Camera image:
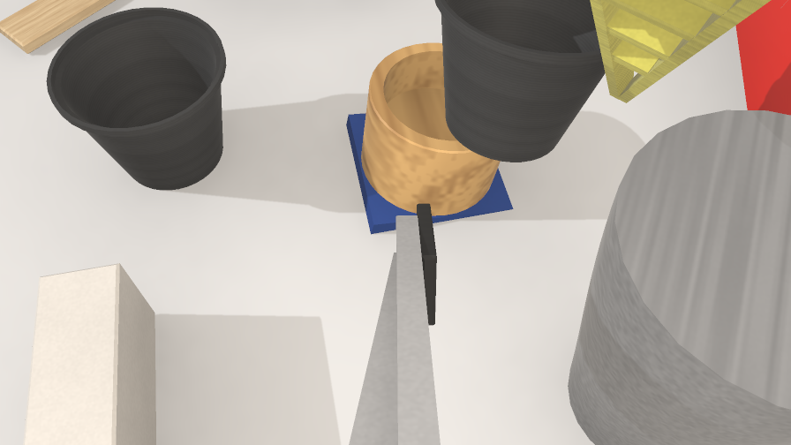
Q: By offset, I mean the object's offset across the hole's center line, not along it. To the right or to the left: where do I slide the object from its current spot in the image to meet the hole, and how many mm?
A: To the left, 16 mm
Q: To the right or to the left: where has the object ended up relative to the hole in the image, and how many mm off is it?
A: To the right, 16 mm
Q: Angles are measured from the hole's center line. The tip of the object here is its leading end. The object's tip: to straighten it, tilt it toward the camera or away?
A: Away, by 6°.
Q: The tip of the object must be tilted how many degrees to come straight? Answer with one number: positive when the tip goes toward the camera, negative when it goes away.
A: -6°
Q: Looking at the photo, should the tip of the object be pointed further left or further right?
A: It should be pointed further left.
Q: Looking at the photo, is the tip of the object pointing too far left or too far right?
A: It's pointing too far right.
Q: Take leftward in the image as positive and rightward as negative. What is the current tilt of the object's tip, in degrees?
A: -3°
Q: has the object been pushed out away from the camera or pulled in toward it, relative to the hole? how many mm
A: pulled in toward the camera, 7 mm
